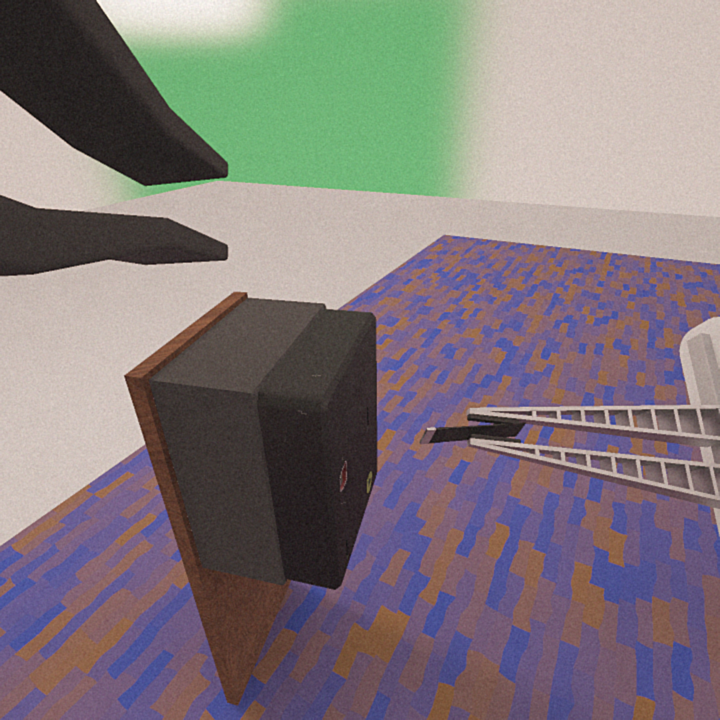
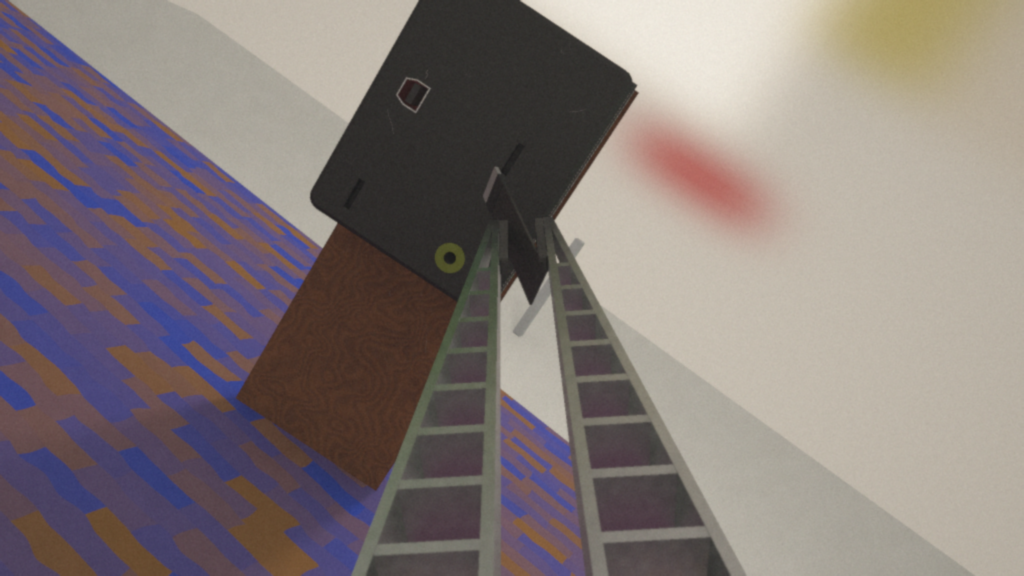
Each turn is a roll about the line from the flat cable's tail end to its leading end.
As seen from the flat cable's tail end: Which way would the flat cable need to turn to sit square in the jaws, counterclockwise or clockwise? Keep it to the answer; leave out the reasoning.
Counterclockwise

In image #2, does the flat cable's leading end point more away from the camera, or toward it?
Away
